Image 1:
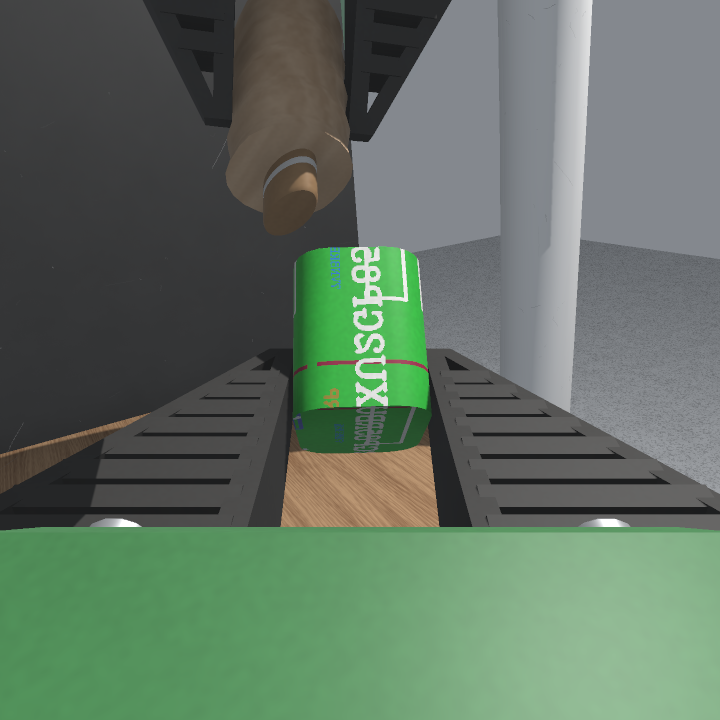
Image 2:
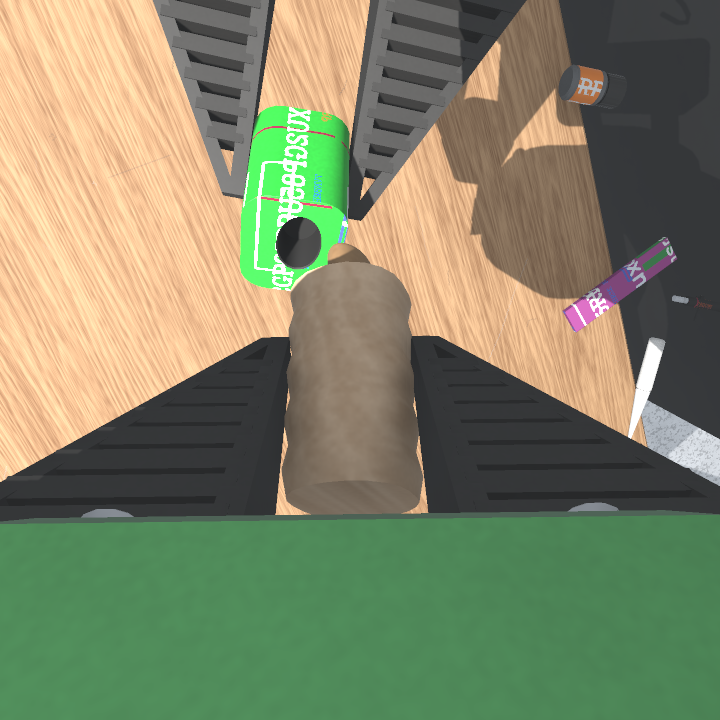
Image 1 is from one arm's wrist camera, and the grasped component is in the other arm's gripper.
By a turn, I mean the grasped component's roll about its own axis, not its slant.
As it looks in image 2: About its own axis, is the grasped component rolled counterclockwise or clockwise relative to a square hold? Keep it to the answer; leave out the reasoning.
counterclockwise

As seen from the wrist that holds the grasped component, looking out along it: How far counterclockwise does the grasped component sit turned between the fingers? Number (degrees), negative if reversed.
22

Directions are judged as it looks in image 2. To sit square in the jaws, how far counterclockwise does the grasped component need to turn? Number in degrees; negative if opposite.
-22
